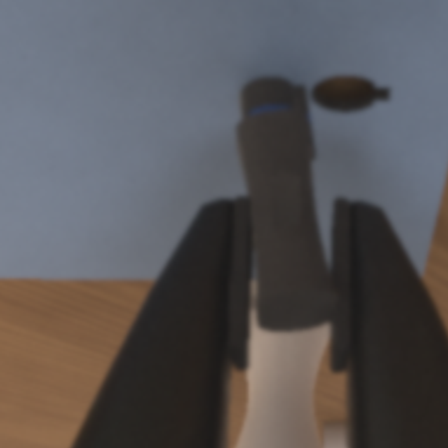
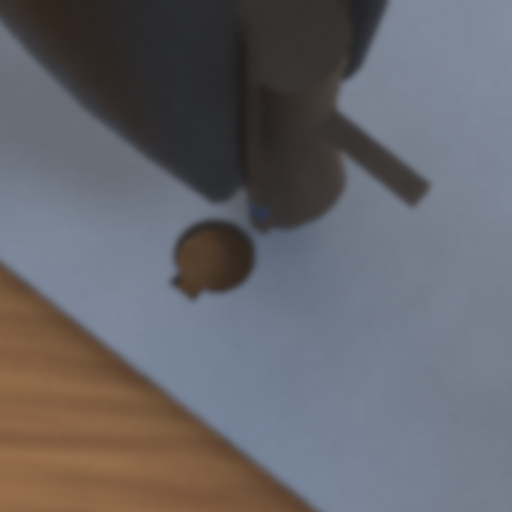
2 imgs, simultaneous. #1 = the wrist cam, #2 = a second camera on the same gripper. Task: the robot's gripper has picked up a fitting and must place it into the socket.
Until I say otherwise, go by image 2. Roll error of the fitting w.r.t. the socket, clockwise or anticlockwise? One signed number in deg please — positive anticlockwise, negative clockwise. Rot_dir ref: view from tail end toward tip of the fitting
-2
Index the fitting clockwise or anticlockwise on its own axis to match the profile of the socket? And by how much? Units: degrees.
Anticlockwise, 2°
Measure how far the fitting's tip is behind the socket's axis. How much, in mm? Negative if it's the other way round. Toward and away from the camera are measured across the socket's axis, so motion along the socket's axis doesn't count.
6
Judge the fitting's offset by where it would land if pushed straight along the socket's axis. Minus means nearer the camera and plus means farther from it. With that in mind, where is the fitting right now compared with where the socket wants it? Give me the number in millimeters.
+6 mm
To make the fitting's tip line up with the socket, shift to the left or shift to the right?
Left
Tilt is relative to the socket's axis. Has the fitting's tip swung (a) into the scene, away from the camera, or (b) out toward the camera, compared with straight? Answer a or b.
a
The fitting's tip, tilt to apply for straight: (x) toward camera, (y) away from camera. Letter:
x
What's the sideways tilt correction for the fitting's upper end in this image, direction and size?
Right, 5°
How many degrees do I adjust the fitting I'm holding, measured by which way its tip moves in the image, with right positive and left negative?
-5°
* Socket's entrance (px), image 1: (345, 94)
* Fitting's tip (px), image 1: (267, 92)
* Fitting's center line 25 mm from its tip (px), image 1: (292, 285)
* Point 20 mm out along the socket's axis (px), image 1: (346, 246)
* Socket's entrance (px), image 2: (214, 255)
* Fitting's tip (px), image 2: (286, 199)
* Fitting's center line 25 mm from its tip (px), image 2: (275, 47)
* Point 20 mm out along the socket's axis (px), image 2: (211, 126)
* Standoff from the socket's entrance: 1 mm
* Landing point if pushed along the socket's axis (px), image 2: (286, 203)
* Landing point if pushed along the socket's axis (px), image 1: (267, 86)
